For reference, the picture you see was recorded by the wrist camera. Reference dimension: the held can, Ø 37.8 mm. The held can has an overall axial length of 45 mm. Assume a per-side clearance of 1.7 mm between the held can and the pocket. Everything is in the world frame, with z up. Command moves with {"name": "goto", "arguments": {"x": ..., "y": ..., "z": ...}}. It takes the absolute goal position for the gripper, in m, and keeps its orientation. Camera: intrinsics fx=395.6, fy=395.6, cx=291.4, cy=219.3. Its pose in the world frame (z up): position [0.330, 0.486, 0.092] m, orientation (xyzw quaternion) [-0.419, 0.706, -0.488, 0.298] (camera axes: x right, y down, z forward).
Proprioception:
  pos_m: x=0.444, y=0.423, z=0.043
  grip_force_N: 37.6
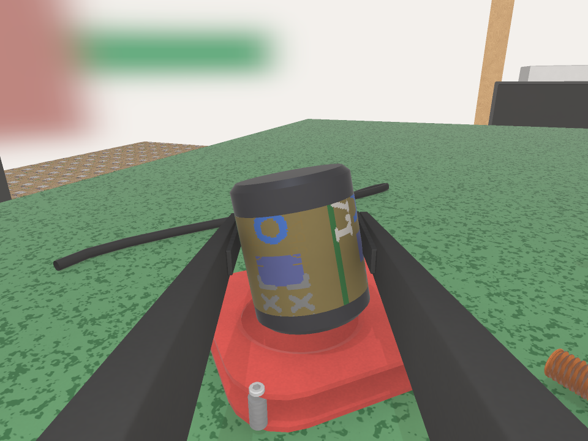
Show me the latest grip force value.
37.6 N
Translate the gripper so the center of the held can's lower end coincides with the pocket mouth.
{"name": "goto", "arguments": {"x": 0.452, "y": 0.424, "z": 0.038}}
